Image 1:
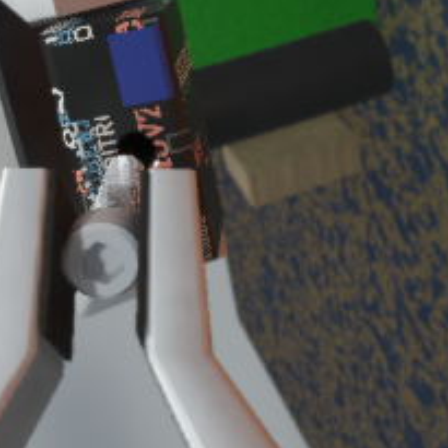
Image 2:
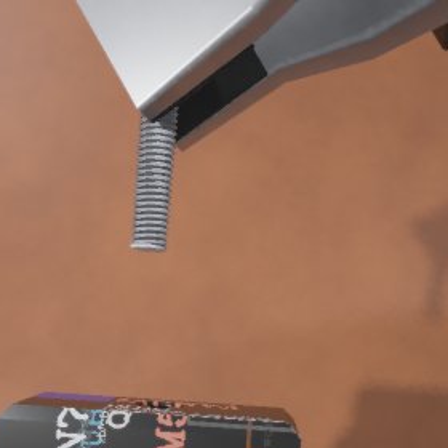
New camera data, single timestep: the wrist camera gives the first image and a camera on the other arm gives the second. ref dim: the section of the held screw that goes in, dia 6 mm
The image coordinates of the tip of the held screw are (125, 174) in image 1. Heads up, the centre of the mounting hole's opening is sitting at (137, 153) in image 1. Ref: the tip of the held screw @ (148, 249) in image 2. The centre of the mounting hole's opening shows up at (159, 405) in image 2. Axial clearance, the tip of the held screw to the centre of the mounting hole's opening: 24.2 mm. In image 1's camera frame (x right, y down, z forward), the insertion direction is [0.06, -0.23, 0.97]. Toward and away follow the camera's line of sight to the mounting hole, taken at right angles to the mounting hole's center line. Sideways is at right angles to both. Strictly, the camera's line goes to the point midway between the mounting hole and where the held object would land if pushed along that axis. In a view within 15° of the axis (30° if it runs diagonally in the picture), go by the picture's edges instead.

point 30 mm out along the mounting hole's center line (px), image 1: (109, 210)
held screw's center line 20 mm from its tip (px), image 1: (113, 221)
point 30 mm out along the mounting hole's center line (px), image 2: (169, 210)
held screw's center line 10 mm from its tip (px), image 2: (153, 184)
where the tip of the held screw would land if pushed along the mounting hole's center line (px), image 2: (141, 402)
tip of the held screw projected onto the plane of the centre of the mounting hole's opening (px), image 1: (146, 133)

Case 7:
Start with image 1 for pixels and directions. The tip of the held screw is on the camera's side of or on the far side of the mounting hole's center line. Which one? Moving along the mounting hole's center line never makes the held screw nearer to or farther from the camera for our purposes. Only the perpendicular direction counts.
camera's side

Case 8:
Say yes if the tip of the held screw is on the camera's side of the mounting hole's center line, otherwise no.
yes

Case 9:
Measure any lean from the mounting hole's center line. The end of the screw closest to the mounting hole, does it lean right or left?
It leans left.
